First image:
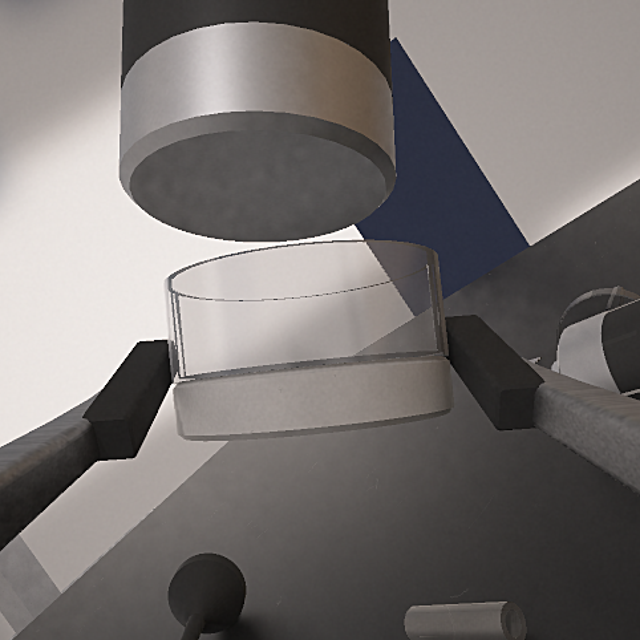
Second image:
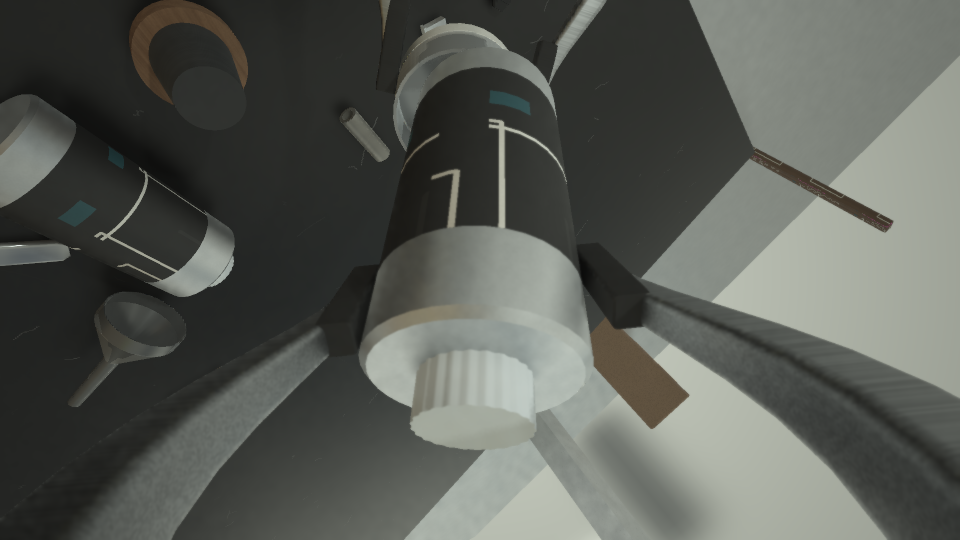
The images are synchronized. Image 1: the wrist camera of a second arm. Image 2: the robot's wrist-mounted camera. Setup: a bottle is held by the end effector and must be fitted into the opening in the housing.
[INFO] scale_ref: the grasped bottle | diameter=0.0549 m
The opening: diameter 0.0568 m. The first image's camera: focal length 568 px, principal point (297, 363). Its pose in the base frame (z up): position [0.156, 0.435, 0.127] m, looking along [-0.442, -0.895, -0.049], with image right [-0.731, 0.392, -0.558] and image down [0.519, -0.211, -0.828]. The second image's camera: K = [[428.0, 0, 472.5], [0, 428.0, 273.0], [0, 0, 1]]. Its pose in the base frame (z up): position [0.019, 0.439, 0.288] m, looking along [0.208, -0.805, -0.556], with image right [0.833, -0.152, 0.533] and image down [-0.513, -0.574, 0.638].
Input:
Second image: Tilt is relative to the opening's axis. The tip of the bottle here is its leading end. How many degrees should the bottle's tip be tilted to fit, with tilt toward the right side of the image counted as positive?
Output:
-6°
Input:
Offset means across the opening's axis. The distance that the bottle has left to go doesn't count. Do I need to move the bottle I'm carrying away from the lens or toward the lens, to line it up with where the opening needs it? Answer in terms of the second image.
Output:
I need to move it away from the lens.
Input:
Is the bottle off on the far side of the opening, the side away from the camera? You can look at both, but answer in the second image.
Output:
No
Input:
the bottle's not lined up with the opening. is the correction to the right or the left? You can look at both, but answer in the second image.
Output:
to the left
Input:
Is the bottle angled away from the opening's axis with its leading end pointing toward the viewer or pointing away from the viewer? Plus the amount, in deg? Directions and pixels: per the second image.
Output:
4° toward
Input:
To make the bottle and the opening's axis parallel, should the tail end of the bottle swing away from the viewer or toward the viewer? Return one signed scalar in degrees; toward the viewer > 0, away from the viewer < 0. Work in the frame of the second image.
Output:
4
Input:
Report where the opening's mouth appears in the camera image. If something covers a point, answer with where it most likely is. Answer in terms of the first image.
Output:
(300, 276)
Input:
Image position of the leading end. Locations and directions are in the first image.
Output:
(259, 198)
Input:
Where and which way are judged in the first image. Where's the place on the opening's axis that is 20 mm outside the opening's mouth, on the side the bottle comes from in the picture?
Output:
(291, 188)
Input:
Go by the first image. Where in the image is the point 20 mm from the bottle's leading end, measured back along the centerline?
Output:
(258, 107)
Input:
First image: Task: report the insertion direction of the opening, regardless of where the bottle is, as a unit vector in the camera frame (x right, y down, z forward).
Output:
[0.10, 0.99, -0.04]
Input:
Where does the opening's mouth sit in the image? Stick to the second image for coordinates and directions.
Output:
(461, 120)
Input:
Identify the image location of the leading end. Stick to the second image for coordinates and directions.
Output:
(485, 115)
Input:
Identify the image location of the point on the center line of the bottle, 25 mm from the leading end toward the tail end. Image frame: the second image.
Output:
(484, 151)
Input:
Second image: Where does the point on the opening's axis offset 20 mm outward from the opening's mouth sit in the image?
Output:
(463, 143)
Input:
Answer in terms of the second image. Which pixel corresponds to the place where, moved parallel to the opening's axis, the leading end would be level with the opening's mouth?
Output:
(482, 99)
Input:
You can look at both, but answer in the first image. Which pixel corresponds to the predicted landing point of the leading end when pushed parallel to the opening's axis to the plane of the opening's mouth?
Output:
(266, 269)
